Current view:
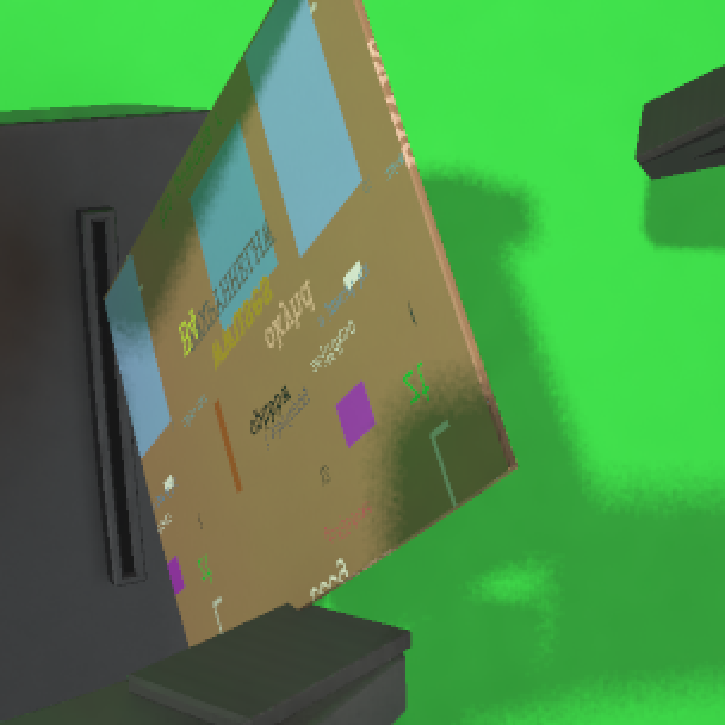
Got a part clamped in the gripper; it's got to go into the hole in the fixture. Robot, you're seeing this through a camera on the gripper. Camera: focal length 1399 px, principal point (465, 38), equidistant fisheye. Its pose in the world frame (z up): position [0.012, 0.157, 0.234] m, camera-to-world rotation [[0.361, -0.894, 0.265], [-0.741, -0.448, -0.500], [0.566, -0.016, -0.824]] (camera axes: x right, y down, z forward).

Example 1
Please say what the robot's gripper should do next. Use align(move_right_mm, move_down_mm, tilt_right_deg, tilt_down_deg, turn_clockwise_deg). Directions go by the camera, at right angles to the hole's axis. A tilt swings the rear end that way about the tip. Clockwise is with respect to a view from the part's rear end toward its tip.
align(3.7, -5.1, 2, 33, -3)
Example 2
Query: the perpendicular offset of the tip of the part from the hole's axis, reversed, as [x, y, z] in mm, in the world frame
[6.2, -1.1, 0.0]
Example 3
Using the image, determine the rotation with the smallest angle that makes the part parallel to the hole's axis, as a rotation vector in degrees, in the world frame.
[17, -29, 0]
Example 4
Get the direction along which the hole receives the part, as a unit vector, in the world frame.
[0.00, 0.00, -1.00]
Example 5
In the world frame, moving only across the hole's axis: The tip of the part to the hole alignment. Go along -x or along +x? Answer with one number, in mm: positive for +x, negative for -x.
6.2
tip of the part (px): (148, 479)
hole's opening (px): (113, 403)
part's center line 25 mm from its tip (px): (201, 417)
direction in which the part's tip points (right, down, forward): [-0.44, 0.56, 0.70]
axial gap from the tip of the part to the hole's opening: 22.8 mm
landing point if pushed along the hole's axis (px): (92, 439)
